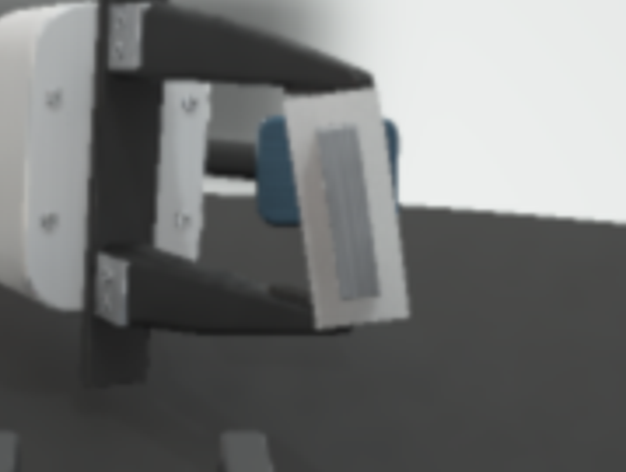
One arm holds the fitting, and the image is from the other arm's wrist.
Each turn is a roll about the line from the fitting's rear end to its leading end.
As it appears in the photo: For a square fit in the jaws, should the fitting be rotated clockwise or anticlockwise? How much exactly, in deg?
clockwise, 13 deg
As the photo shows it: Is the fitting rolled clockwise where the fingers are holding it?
no
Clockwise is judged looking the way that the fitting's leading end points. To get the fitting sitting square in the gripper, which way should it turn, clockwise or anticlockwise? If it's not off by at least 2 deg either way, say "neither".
anticlockwise
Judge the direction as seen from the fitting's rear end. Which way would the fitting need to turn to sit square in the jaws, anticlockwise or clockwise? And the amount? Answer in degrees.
anticlockwise, 13 deg
